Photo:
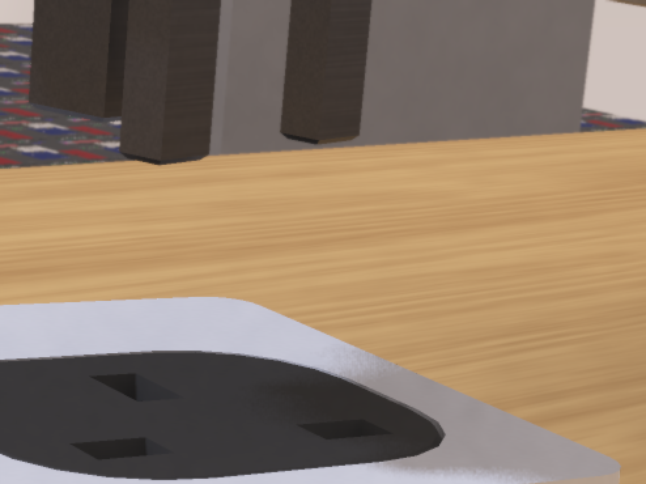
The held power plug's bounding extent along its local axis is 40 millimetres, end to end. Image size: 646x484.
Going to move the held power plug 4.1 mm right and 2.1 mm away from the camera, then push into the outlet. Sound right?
No. Twist the held power plug 23° clockwise, as seen from its upper end. Then make that move, and guide it straight in.
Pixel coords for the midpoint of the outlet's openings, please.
(179, 409)
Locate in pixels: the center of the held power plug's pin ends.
(152, 129)
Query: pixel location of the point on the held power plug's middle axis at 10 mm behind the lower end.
(160, 9)
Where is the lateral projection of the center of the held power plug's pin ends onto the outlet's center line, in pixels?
(201, 130)
